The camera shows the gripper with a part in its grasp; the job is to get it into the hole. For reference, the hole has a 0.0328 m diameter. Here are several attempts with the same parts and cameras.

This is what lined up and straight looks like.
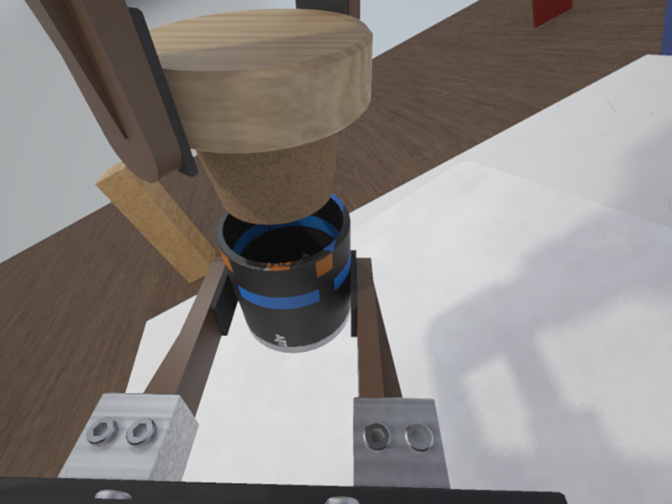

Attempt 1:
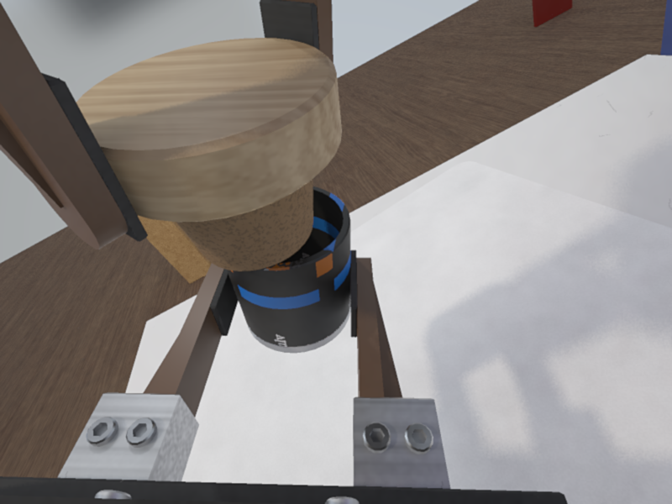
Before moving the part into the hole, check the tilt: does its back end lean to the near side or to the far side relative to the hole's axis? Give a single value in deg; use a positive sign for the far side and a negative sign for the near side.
-2
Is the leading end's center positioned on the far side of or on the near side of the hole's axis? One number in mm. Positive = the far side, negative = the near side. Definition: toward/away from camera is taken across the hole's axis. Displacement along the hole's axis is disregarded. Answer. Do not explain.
-7.7
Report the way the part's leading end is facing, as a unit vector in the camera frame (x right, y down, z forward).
[0.10, 0.67, 0.73]

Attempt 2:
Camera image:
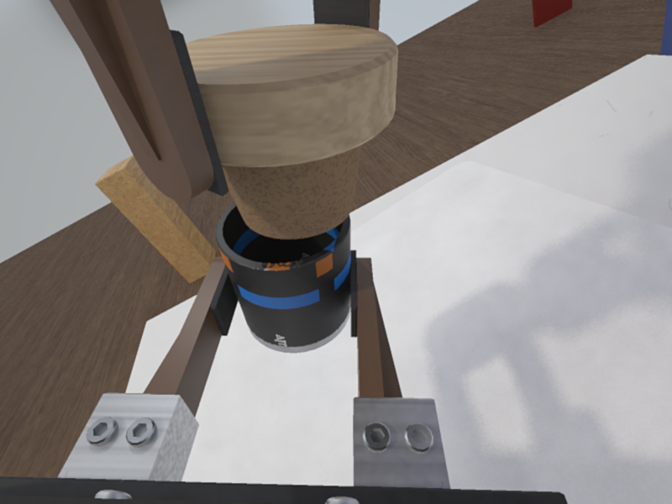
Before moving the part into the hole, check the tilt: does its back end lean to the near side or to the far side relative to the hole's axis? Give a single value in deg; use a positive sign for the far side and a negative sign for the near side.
3
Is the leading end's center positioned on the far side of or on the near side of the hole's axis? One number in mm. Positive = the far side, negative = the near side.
-4.4
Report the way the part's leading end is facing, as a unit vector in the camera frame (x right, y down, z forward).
[0.06, 0.74, 0.67]

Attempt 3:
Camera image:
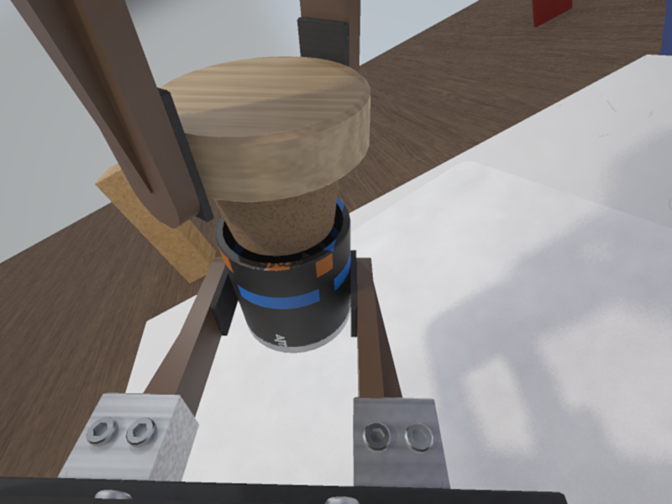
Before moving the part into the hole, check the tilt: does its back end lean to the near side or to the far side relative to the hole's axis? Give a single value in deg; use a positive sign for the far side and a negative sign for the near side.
0
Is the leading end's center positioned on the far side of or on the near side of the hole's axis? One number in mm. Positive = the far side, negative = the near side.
0.0
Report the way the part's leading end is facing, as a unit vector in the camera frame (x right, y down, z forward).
[0.04, 0.72, 0.70]

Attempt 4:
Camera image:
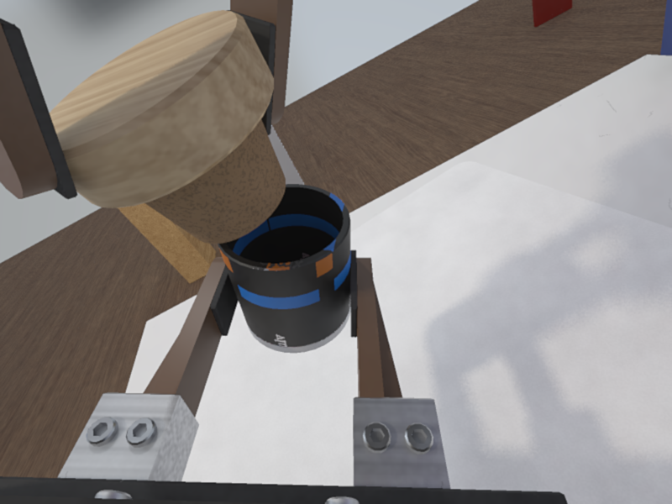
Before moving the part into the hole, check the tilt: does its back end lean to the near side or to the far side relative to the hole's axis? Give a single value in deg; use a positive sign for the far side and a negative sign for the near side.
-2
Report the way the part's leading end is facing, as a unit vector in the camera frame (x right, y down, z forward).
[0.35, 0.58, 0.74]

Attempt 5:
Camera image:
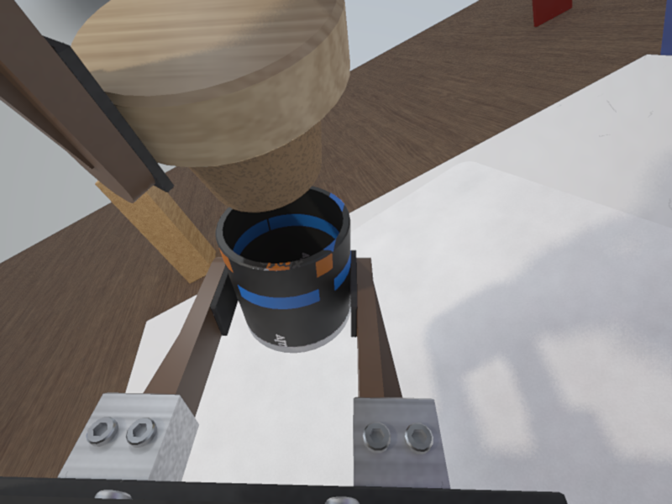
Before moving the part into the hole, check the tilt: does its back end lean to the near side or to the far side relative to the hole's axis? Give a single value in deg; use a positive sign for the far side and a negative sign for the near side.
-13
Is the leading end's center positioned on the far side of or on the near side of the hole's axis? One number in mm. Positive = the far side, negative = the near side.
1.6
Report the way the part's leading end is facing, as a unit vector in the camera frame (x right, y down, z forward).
[0.12, 0.52, 0.84]
